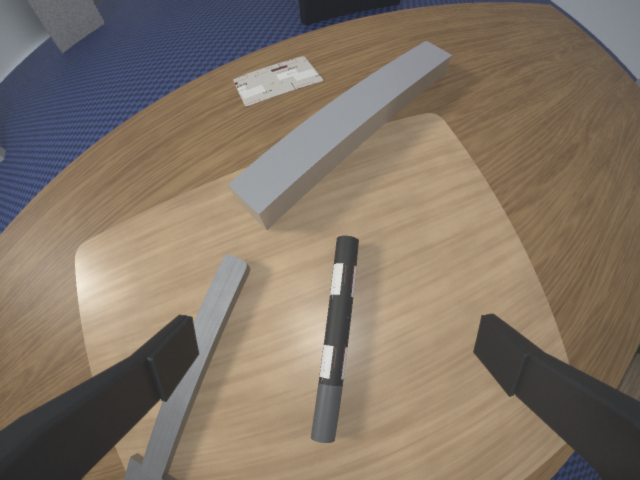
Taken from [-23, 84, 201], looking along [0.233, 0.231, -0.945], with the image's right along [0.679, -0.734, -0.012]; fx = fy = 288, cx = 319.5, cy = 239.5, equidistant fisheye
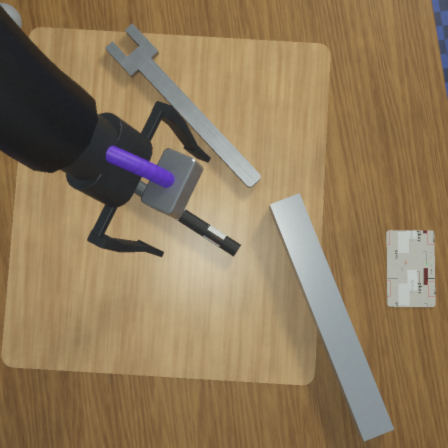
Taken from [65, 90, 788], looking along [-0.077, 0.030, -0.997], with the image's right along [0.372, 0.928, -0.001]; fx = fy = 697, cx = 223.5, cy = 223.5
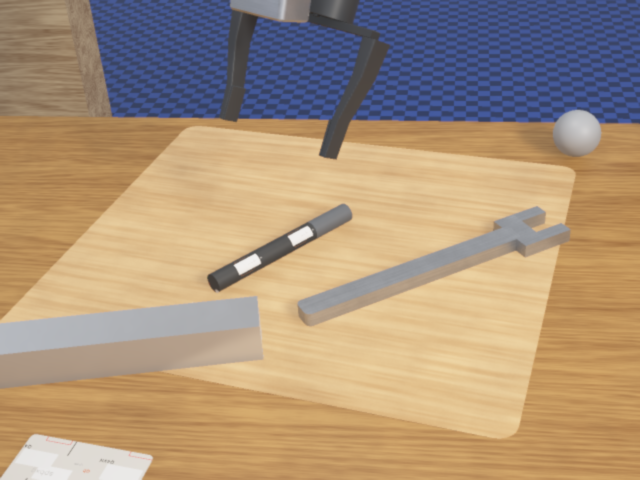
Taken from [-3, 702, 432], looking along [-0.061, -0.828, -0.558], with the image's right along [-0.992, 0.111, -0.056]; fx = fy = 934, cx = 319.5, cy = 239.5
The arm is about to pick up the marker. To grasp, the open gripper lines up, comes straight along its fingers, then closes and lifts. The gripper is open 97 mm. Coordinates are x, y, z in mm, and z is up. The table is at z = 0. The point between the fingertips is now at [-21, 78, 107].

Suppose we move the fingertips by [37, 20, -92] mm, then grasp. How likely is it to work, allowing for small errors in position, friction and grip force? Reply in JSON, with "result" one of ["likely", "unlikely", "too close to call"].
{"result": "too close to call"}

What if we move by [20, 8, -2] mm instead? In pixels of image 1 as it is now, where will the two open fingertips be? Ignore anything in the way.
[223, 281] and [487, 279]

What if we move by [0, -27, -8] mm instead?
[255, 389] and [508, 373]

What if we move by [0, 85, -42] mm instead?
[143, 226] and [306, 224]
